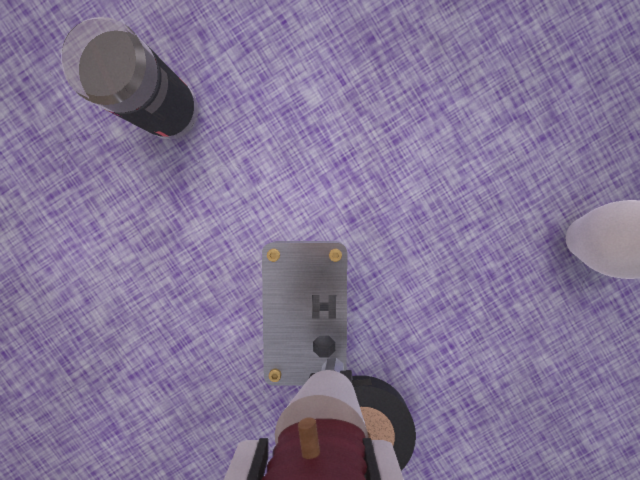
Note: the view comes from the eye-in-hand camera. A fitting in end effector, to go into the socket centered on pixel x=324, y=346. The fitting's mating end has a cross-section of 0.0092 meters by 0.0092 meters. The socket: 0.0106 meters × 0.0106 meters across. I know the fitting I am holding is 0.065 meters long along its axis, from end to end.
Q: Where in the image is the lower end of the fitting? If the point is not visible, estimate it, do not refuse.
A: (333, 368)
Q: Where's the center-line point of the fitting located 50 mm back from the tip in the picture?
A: (317, 458)
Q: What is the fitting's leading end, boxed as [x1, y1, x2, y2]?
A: [323, 357, 343, 378]
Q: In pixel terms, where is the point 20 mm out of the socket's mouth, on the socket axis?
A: (324, 370)
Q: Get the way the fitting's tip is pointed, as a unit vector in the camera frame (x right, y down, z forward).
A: [0.13, 0.02, 0.99]
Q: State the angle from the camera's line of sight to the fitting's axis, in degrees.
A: 25°
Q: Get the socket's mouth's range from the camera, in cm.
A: 13.5 cm
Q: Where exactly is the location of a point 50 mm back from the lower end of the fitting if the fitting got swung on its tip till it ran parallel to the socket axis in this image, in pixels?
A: (341, 475)
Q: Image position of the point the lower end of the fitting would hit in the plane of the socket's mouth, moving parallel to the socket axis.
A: (332, 358)
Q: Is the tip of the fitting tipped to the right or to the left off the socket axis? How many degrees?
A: right, 7°
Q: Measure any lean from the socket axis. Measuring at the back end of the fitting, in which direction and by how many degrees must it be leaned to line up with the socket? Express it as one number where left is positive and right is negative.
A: -7°
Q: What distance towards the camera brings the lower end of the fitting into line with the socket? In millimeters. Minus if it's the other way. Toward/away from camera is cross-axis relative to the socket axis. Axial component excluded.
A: 6.0
